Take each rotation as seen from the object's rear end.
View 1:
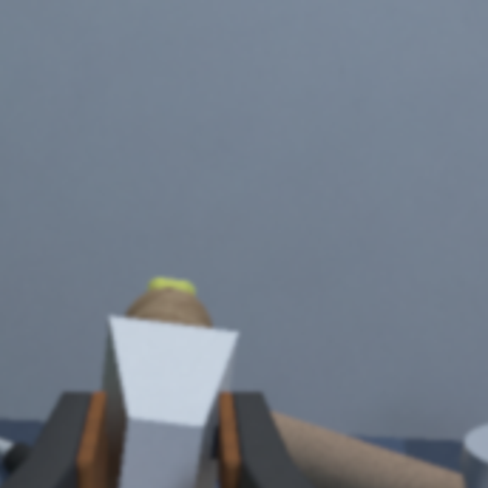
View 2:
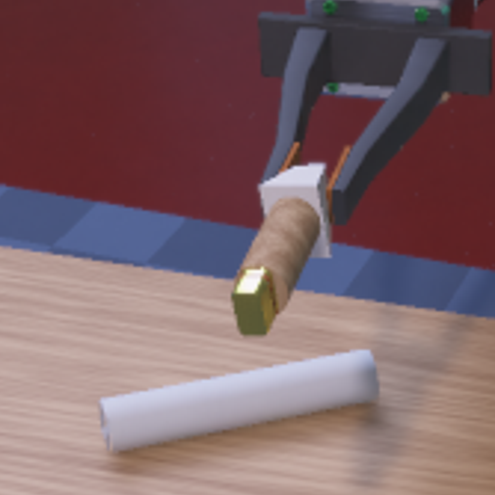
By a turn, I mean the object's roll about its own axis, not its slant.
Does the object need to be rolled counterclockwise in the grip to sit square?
yes

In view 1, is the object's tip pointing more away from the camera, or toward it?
away
